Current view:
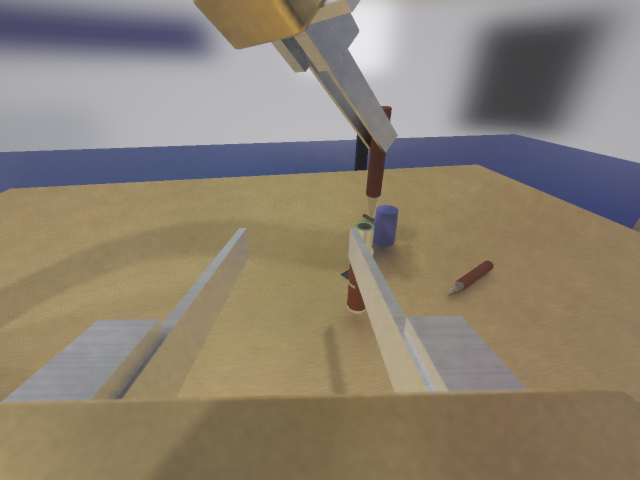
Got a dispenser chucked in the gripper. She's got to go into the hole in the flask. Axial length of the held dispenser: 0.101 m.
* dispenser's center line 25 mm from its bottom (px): [373, 195]
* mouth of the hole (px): [364, 226]
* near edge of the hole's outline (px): [364, 229]
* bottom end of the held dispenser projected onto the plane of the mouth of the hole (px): [369, 224]
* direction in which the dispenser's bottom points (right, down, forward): [0.00, 0.84, 0.54]
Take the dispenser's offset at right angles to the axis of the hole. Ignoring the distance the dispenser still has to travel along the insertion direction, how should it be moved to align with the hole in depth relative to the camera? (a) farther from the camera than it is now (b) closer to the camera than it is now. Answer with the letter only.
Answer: b
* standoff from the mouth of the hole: 6.6 mm
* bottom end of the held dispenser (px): [370, 218]
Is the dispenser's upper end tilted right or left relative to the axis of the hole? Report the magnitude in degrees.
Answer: 0 degrees
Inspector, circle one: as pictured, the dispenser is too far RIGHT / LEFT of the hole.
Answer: Right
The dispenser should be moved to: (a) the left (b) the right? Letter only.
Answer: a
